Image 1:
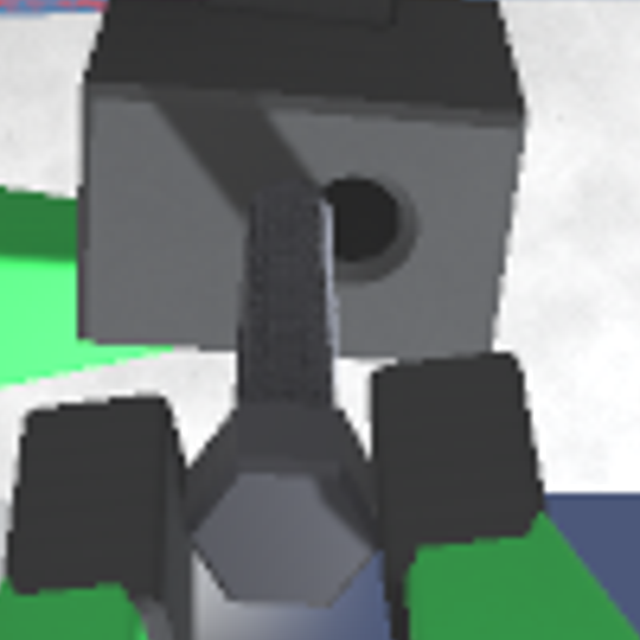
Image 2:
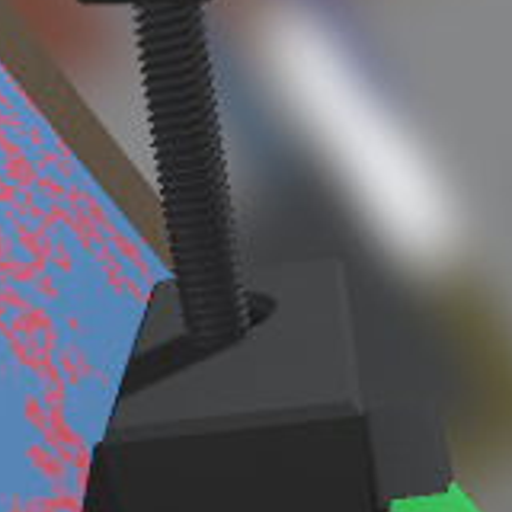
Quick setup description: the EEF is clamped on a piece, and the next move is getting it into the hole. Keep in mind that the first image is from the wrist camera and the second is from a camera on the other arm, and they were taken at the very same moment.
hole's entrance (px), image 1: (353, 227)
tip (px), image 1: (289, 215)
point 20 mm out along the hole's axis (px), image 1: (361, 381)
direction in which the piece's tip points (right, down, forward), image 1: [-0.15, -0.55, 0.82]
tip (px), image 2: (218, 333)
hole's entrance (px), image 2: (229, 311)
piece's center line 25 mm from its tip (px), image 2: (174, 53)
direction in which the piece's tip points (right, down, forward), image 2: [0.06, 0.83, 0.55]
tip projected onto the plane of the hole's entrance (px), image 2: (219, 334)
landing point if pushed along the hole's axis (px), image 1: (289, 214)
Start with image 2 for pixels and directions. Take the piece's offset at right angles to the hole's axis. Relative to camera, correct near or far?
Far
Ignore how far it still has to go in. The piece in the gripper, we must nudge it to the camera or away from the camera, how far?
Away from the camera, 4.4 mm.
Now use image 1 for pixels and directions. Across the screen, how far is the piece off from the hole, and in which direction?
4.4 mm to the left
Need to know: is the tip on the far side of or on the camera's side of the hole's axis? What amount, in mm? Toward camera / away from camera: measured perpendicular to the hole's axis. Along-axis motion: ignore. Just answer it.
camera's side, 1.1 mm
